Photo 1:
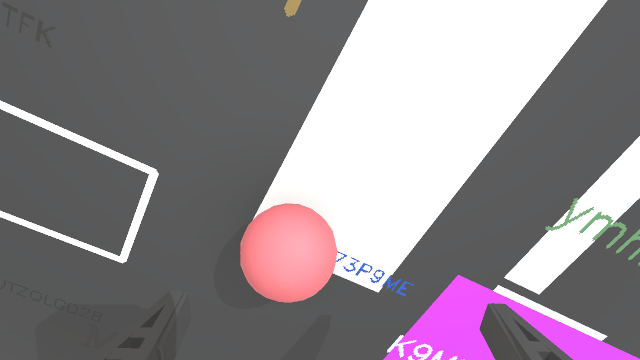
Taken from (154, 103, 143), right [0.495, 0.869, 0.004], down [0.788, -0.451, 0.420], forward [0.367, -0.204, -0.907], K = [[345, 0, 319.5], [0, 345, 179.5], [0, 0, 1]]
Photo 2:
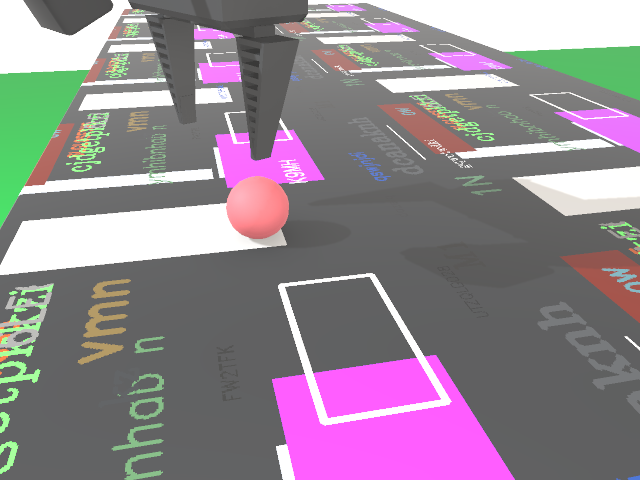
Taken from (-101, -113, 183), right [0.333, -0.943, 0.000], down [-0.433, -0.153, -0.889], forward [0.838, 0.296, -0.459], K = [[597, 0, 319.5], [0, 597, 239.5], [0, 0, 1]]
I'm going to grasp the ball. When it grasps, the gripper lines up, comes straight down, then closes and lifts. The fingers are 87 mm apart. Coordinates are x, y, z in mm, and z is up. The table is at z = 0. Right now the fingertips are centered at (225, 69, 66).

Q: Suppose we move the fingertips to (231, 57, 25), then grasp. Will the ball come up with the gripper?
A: Yes
